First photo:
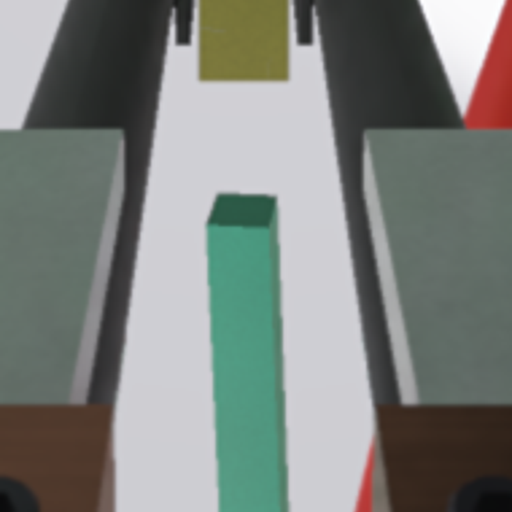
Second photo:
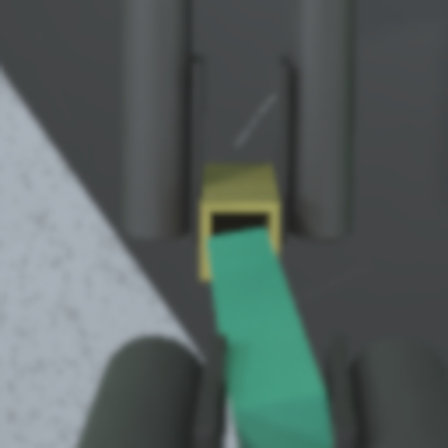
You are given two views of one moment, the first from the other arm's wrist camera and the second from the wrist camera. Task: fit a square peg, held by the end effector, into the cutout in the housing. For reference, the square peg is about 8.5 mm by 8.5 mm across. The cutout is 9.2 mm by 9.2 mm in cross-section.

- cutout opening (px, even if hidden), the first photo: (243, 64)
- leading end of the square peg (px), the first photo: (242, 209)
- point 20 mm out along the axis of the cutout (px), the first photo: (243, 203)
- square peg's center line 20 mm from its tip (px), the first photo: (247, 345)
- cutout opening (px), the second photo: (240, 242)
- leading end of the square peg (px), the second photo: (240, 263)
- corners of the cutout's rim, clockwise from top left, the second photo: (210, 212), (271, 212), (270, 272), (209, 272)
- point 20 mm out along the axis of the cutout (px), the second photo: (242, 273)
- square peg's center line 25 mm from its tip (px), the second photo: (250, 305)
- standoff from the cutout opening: 20 mm
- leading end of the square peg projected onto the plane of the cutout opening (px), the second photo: (239, 233)
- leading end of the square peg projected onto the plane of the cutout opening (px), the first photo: (242, 69)
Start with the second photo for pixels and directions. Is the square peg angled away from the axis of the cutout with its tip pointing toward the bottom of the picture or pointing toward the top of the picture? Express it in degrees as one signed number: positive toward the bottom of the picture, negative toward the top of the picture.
1
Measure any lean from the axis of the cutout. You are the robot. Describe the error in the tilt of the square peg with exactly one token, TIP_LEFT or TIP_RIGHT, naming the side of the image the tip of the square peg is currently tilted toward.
TIP_LEFT
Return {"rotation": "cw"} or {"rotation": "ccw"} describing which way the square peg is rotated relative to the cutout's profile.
{"rotation": "ccw"}
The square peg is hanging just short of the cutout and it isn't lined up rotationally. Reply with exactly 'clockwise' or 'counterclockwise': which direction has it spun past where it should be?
counterclockwise
